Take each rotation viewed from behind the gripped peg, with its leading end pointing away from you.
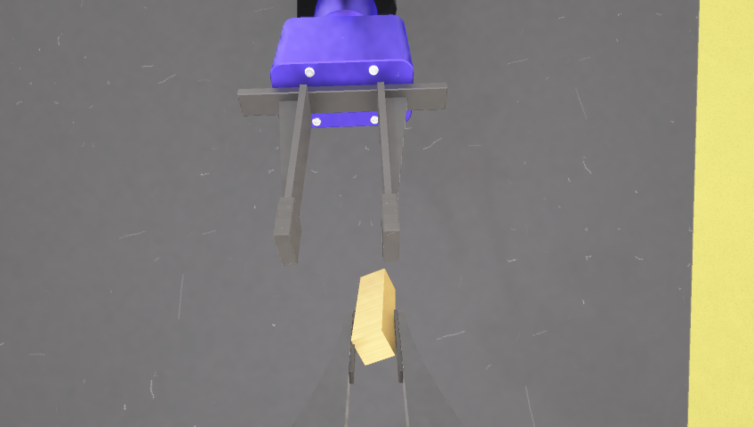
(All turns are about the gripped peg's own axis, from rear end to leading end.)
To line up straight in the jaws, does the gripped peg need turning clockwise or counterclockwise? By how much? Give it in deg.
Clockwise, 24°

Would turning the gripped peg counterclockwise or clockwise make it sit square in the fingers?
Clockwise
